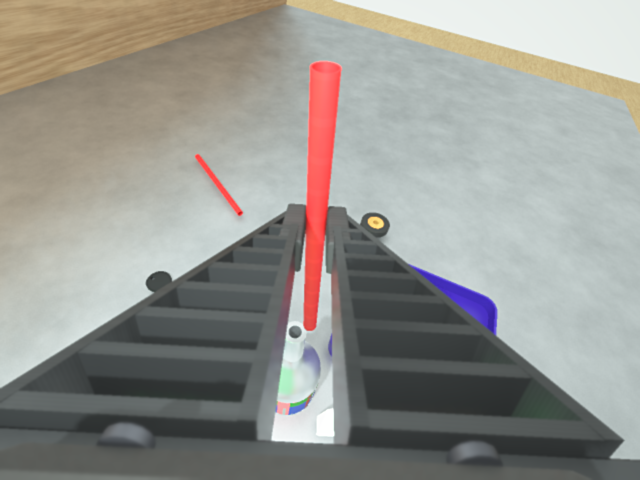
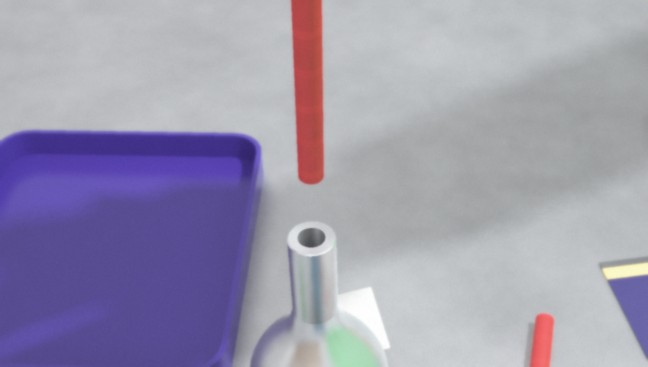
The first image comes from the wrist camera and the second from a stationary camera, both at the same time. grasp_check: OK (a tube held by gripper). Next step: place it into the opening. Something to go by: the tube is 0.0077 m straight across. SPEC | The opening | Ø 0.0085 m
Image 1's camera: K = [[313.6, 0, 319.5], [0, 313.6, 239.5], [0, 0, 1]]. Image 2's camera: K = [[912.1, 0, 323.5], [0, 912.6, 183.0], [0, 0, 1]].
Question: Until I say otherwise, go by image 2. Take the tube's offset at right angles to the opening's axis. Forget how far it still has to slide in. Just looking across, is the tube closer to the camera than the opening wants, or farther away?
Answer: farther away
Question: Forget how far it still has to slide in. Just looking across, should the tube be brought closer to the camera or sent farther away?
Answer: closer
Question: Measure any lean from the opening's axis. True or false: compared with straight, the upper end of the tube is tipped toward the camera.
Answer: True
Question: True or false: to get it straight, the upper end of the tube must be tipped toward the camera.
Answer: False
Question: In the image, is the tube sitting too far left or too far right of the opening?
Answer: Right
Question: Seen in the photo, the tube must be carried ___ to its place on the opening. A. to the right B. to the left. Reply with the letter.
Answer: B
